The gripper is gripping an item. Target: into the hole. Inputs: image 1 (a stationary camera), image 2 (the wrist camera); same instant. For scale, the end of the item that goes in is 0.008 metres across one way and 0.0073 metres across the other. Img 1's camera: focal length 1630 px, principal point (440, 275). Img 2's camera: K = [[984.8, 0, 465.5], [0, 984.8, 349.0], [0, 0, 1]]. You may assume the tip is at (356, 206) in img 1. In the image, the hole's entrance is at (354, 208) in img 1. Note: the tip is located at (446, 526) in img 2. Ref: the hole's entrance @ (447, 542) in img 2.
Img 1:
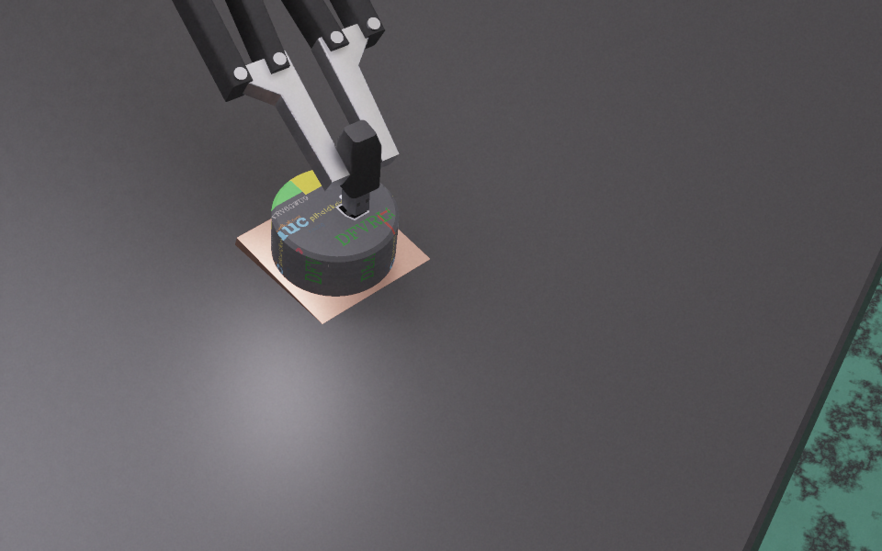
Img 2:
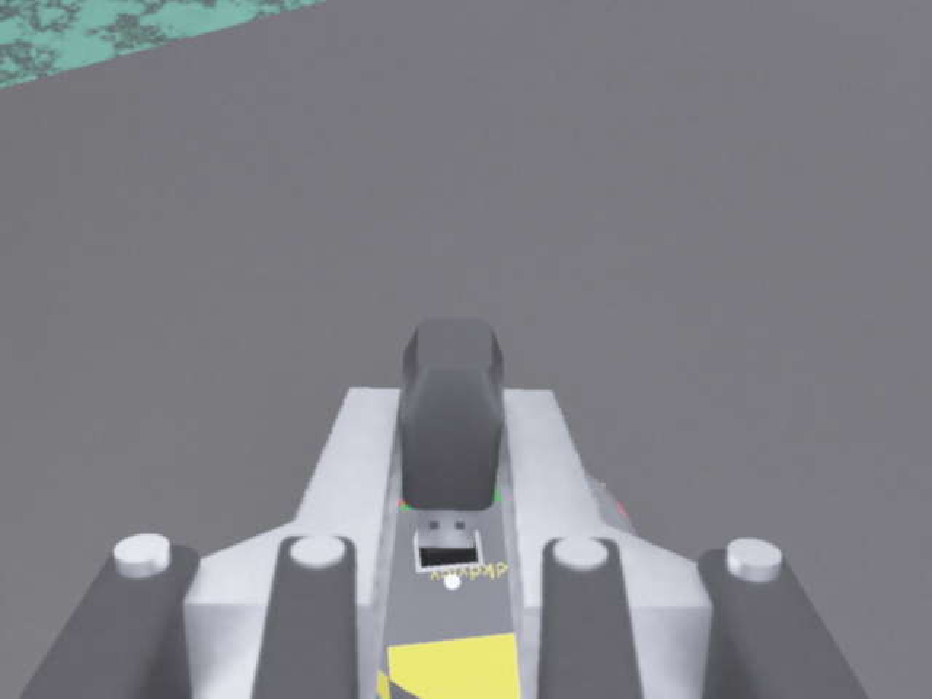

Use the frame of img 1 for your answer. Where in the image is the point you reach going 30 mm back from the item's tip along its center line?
(359, 147)

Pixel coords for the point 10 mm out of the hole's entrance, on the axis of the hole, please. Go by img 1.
(355, 189)

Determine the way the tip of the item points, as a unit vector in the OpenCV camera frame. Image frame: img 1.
[-0.07, 0.63, 0.77]

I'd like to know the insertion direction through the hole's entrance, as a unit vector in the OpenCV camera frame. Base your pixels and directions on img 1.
[-0.09, 0.64, 0.76]

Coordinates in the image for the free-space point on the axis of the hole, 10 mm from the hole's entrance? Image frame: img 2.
(447, 502)

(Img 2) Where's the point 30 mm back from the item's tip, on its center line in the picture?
(452, 388)

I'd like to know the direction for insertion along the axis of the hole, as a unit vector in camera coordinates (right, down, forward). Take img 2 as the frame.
[-0.02, 0.69, 0.72]

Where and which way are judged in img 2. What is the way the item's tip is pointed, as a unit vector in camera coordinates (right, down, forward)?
[-0.04, 0.69, 0.72]

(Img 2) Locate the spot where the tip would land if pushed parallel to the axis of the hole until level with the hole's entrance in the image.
(446, 534)

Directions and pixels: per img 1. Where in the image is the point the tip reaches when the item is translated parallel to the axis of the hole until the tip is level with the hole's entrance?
(356, 210)

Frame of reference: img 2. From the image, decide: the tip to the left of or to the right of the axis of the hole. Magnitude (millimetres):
left, 0.2 mm

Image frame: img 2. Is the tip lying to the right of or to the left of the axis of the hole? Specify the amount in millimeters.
left, 0.2 mm

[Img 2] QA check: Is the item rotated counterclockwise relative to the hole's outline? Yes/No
No

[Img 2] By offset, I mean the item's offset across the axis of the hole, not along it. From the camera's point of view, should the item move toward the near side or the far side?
Toward the near side.

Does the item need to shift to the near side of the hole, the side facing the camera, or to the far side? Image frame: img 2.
near

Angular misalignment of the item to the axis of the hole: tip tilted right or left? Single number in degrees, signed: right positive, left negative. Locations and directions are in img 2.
-1.4
